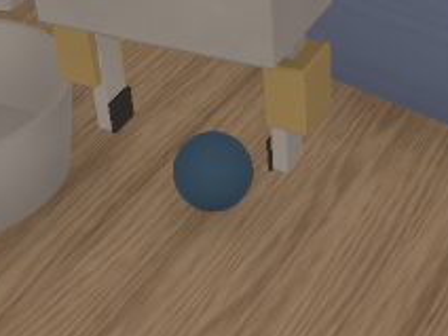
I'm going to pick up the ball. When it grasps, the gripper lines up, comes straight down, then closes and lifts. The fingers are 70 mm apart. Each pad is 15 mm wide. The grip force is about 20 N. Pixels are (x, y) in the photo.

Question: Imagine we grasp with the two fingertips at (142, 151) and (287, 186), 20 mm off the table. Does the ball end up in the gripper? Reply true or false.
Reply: true
